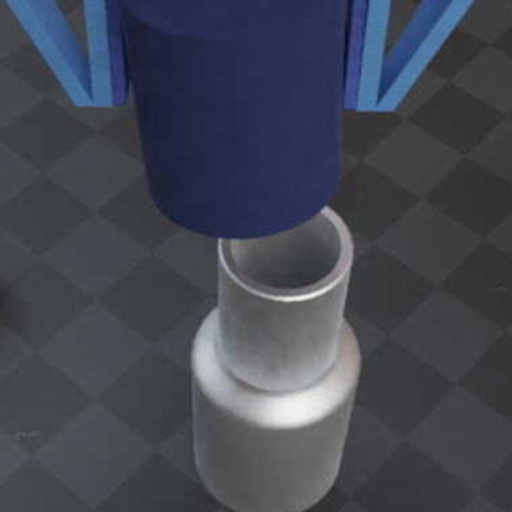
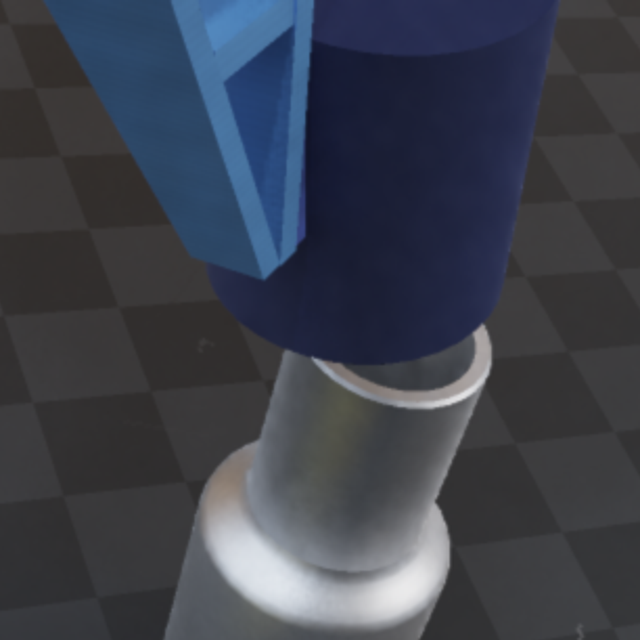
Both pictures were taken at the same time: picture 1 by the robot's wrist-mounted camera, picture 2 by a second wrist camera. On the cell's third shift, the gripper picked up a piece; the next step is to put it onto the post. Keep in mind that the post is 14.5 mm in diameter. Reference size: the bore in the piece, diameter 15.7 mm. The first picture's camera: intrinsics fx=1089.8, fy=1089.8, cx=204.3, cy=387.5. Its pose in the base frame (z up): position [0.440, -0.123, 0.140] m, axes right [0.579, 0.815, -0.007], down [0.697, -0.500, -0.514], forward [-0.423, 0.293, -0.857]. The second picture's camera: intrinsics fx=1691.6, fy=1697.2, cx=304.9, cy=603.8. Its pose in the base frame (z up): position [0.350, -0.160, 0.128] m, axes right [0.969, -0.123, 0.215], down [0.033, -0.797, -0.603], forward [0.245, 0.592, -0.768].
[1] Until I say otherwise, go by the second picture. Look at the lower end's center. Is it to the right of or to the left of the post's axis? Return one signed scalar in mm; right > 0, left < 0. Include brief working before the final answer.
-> Lower end at (354, 263), post at (396, 331)
Gap along the axis ≈ 7.6 mm
Pushed straight on, it lands at (328, 345)
Its miss has a component of 59.1 px left
Scale that way ≈ 14.15 px/mm
Offset = 59.1 / 14.15 = 4.2 mm
Answer: -4.2
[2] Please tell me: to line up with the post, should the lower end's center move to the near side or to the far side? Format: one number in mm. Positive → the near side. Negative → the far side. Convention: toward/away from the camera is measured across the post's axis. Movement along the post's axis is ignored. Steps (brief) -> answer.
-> The second picture: lower end at (354, 263), post at (396, 331)
The first picture: lower end at (243, 174), post at (285, 244)
Let g be the gap along the axis, d the offset away from the second picture's camera, and s the offset to the right in the second picture
s ≈ -4.2 mm
In the second picture it looks 3.3 mm out along the axis: 0.76 g + 0.65 d + 0.01 s = 3.3
In the first picture it looks -5.0 mm across the axis (right is positive): 0.94 d + 0.35 s = -5.0
Solving: g = 7.6 mm, d = -3.8 mm
Answer: -3.8
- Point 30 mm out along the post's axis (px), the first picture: (306, 18)
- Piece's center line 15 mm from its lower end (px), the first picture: (235, 47)
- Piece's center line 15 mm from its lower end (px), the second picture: (375, 67)
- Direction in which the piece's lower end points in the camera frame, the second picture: [-0.06, 0.62, 0.78]
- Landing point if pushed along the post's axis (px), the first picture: (241, 221)
